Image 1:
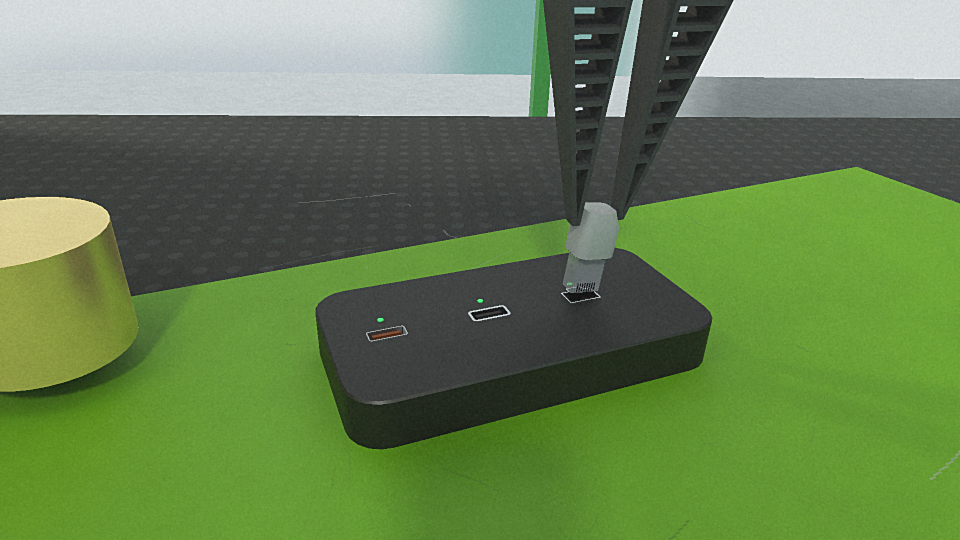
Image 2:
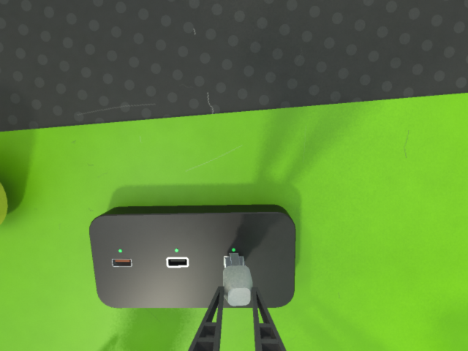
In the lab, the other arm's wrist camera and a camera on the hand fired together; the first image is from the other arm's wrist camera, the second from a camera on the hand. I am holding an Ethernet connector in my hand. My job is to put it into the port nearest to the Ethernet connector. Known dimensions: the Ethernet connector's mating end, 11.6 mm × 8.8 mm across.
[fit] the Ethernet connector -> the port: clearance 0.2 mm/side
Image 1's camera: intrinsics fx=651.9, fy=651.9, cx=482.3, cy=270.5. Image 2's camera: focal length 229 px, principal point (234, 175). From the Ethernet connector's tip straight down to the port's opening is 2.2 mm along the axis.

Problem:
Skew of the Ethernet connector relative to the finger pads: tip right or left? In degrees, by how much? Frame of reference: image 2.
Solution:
6 deg left
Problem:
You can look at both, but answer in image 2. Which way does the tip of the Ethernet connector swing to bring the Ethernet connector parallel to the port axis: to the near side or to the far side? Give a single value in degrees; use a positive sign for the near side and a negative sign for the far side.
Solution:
-1
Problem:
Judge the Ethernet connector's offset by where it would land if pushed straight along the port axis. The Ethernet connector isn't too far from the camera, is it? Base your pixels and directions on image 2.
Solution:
No, it isn't.
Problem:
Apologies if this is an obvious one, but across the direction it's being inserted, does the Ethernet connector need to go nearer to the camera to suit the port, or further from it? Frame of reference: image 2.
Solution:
further
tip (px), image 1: (580, 288)
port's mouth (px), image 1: (580, 295)
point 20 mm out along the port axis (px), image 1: (586, 247)
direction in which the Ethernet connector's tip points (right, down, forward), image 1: [-0.13, 0.88, 0.46]
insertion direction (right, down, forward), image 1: [-0.03, 0.88, 0.48]
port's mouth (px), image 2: (233, 261)
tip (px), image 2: (234, 261)
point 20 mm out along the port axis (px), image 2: (233, 280)
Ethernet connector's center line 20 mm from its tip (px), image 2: (237, 281)
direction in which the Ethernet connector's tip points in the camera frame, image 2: [-0.08, -0.18, 0.98]
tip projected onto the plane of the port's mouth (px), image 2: (234, 259)
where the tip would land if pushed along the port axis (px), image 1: (579, 293)
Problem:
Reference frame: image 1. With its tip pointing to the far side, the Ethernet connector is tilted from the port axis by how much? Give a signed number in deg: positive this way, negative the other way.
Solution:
-2
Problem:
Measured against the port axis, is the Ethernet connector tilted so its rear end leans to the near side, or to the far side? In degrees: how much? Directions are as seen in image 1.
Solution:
2 deg to the far side
